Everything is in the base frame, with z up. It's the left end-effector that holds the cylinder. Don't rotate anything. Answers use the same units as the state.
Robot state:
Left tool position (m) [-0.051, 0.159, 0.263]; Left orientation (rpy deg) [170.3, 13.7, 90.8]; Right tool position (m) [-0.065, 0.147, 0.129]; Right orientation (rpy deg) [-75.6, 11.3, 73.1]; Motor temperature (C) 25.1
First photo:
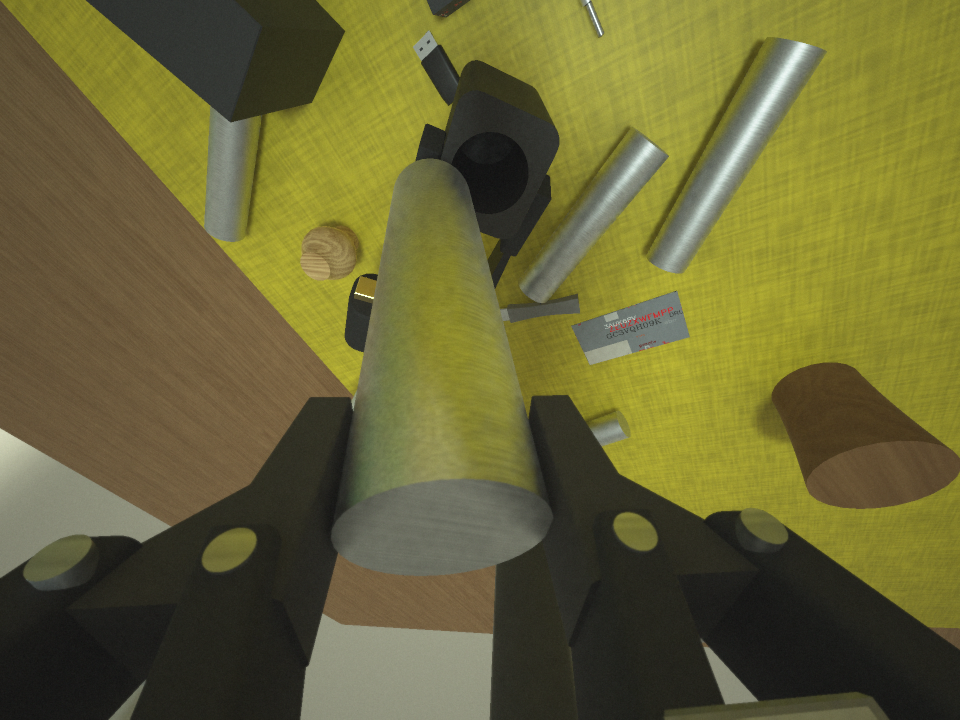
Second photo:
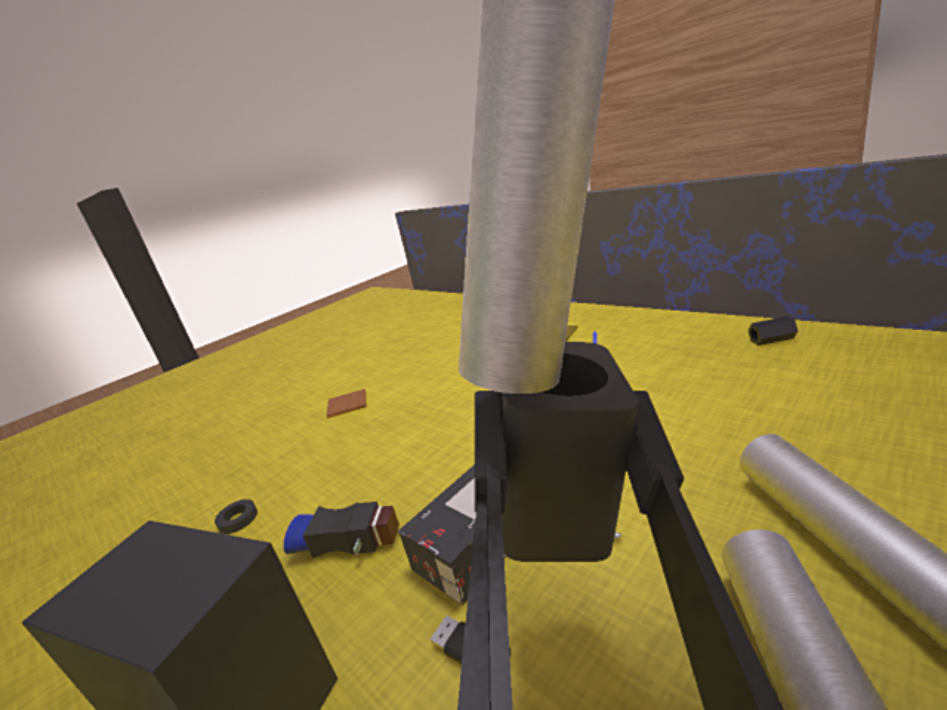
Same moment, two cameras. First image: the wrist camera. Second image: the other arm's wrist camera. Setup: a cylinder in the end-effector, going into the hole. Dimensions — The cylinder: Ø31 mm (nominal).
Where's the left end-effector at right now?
[-0.051, 0.159, 0.263]
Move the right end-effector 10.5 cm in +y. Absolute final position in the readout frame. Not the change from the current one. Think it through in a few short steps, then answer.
Now at [-0.065, 0.147, 0.129]
Move by [0.000, 0.105, 0.000]
x: -0.065 + 0.000 = -0.065
y: 0.147 + 0.105 = 0.252
z: 0.129 + 0.000 = 0.129
So: [-0.065, 0.252, 0.129]
